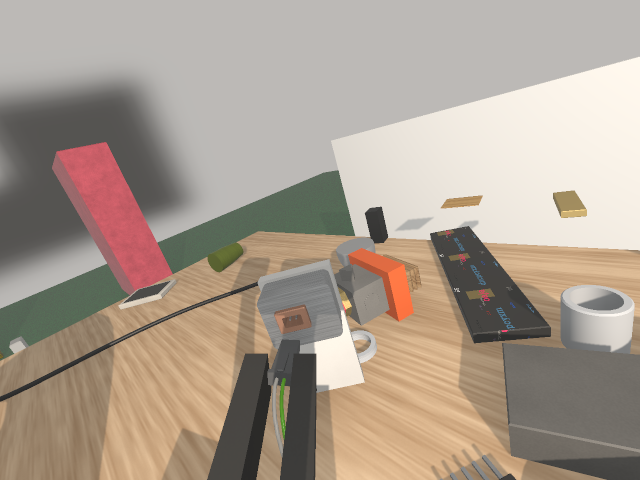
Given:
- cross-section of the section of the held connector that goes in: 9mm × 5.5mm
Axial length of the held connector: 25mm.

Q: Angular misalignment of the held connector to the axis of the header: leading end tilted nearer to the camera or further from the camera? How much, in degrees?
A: Further, 6°

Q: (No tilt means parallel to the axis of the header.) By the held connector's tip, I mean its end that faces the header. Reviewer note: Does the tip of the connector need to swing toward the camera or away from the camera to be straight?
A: The tip needs to swing 6° toward the camera.

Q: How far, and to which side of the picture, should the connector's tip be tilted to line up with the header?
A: 5° to the left

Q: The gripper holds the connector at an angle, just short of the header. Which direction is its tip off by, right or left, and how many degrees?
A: Right, 5 degrees

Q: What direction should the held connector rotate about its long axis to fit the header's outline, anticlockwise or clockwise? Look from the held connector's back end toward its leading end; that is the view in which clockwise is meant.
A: Anticlockwise

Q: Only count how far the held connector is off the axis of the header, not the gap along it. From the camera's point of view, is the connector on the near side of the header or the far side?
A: The far side.

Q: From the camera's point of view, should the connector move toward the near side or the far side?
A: Toward the near side.

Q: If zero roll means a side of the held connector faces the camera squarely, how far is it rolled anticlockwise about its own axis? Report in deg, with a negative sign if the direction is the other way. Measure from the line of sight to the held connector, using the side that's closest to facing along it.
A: 16

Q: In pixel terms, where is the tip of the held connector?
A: (291, 344)

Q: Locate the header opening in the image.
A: (292, 321)

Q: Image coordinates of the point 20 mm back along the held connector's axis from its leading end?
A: (282, 371)

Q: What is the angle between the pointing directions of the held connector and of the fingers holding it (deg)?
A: 13°

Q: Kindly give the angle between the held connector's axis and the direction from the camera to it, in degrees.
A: 34°

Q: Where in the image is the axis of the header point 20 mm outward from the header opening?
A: (288, 350)

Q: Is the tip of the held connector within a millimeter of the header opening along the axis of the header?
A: Yes

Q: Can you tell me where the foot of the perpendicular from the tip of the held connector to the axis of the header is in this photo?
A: (292, 322)

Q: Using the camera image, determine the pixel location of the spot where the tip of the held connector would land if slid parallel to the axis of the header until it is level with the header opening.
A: (291, 343)

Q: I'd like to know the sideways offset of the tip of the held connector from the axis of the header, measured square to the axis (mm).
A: 12.8 mm
